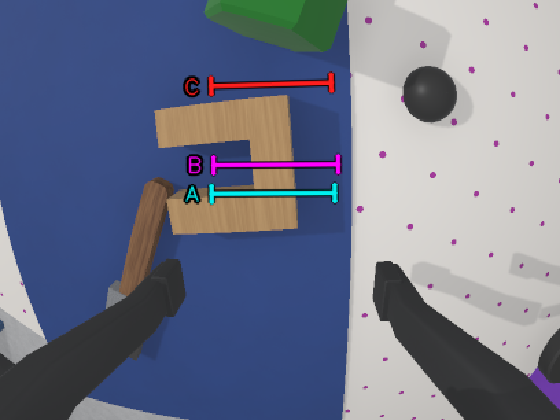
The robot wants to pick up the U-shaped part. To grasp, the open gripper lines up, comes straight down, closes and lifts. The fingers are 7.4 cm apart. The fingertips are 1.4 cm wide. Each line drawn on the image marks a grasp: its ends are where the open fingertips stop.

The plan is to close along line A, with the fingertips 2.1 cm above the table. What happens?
A finger hits the U-shaped part on the way in.
